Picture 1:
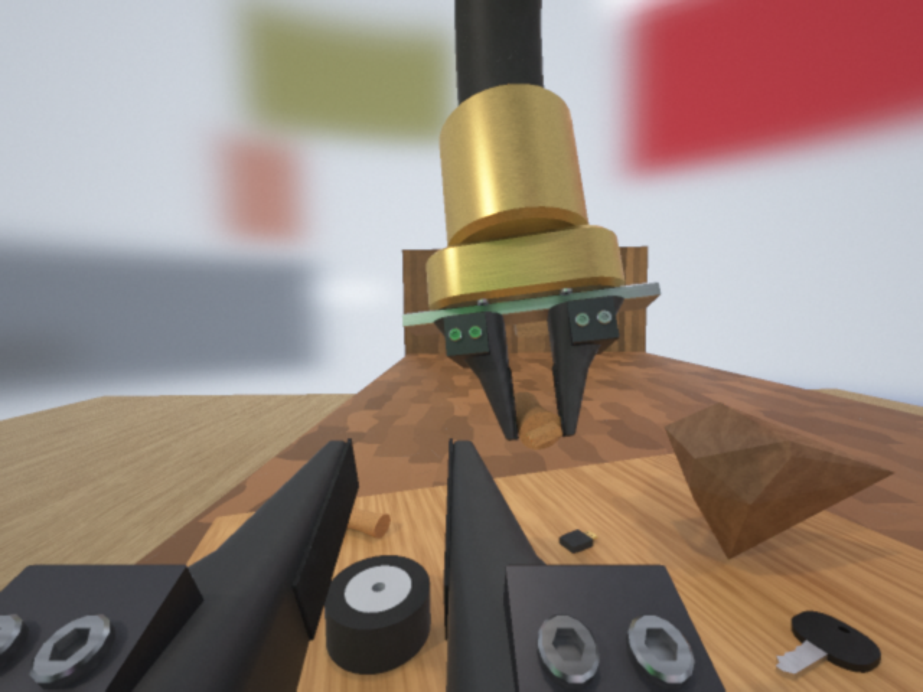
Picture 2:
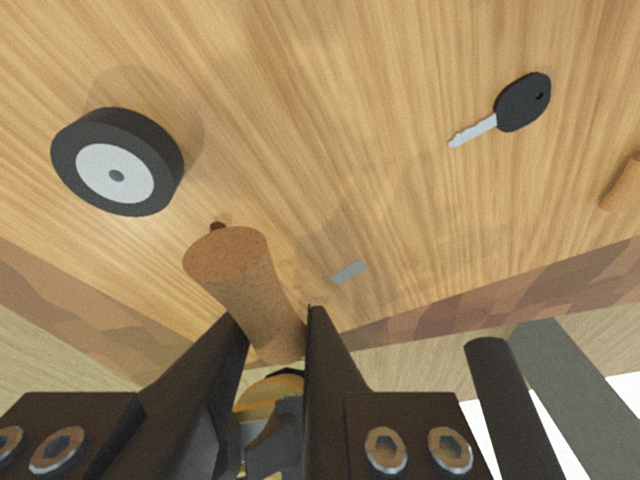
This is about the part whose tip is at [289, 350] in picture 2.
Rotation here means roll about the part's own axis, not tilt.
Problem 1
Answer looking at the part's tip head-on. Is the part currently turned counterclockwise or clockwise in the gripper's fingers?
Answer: Counterclockwise
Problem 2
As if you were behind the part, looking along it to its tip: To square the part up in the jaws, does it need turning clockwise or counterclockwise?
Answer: Counterclockwise
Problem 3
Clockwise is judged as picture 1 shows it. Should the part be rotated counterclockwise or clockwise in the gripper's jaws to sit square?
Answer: Clockwise
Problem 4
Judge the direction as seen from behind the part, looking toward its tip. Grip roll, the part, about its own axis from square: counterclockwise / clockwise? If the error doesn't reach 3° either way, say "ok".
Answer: Clockwise
